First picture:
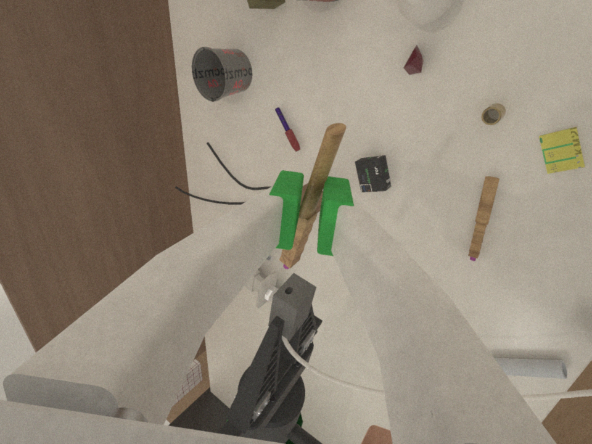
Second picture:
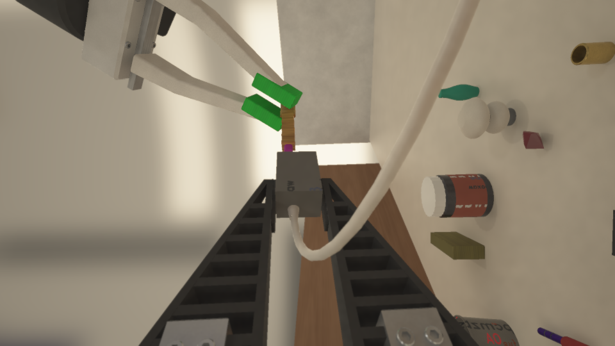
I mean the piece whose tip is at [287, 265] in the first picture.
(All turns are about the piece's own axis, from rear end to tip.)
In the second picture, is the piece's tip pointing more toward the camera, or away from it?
Toward

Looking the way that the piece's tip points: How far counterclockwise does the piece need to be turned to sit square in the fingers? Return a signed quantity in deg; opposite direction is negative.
31

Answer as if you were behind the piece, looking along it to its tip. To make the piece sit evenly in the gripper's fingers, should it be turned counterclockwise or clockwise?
Counterclockwise
